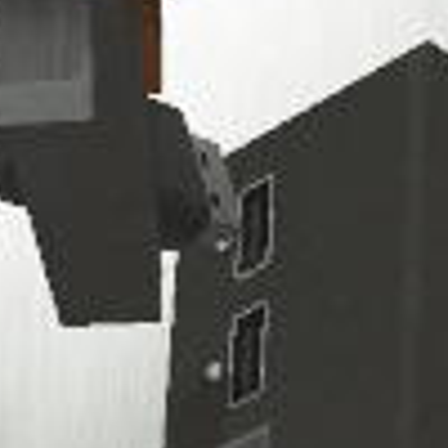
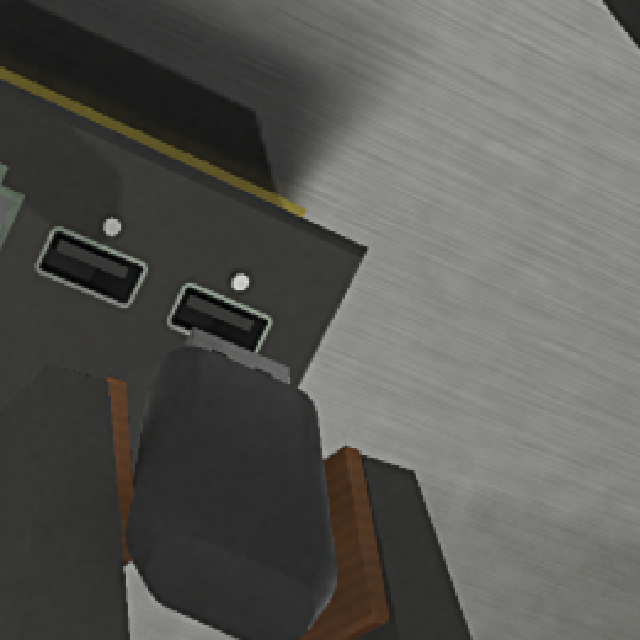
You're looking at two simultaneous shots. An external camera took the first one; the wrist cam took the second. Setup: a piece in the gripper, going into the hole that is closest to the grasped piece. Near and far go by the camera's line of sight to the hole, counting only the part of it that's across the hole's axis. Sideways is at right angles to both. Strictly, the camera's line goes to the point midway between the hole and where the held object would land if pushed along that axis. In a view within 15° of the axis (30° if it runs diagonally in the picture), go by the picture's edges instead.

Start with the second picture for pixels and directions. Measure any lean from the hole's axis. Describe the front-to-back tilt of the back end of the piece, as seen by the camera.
Leaning toward the camera
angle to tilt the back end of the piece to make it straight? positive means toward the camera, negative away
-22°
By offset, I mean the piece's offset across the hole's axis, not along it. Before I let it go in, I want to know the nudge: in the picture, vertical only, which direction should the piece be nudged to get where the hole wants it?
Up
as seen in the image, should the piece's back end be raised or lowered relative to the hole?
it should be raised.
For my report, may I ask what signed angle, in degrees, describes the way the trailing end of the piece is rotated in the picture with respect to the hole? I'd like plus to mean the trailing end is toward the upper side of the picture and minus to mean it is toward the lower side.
-17°
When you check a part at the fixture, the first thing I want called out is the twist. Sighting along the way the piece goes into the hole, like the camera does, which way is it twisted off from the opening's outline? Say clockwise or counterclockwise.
counterclockwise
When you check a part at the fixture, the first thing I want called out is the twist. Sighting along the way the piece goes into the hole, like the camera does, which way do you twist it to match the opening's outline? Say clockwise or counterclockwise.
clockwise
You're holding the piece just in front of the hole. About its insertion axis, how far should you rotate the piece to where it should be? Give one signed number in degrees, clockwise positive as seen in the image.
+5°
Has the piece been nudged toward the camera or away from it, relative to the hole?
Toward it
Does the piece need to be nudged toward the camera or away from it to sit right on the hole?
Away from it
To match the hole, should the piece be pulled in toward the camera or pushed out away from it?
Pushed out
